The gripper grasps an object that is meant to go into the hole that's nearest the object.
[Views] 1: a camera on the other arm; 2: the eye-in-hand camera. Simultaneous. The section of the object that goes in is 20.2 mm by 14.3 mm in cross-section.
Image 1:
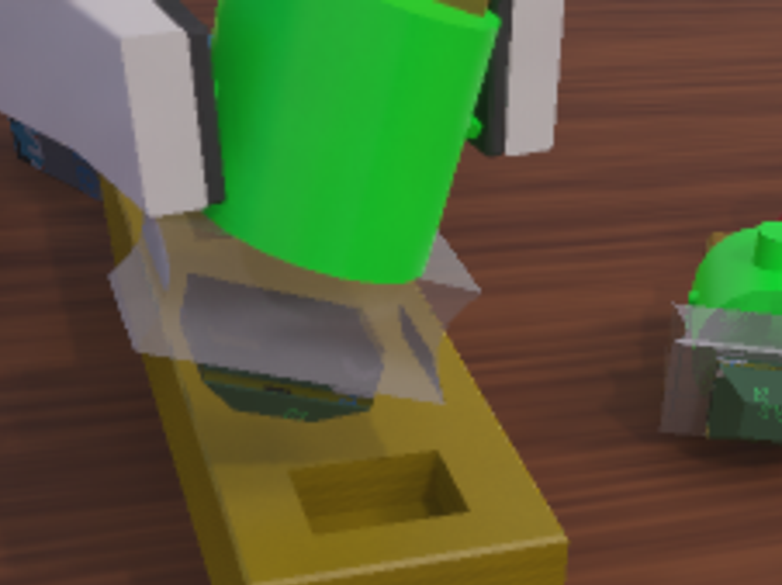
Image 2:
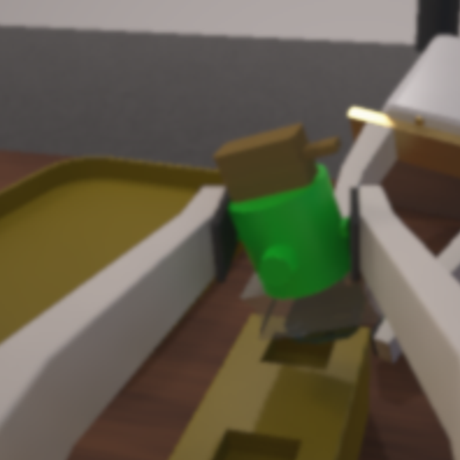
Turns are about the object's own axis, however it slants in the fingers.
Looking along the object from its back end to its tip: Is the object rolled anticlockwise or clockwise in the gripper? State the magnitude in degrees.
clockwise, 11°

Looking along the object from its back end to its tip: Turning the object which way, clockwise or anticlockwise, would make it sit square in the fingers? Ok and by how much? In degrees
anticlockwise, 11°

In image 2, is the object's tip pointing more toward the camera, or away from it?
away

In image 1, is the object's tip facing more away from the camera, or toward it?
away
